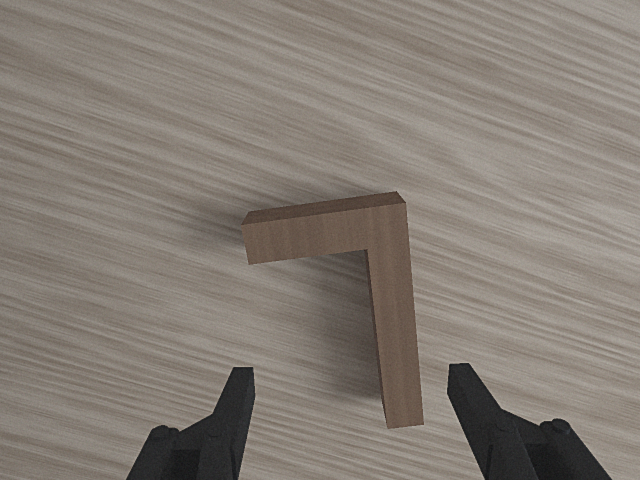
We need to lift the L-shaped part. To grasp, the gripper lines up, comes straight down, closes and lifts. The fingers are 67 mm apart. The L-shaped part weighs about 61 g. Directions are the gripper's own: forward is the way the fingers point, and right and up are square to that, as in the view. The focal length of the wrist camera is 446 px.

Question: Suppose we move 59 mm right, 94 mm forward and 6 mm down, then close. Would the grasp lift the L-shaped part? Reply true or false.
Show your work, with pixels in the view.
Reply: Open fingertips: [385, 284] and [507, 282]
Their height above the table: 7 mm
Way in: a finger hits the L-shaped part at [389, 311].
Answer: false
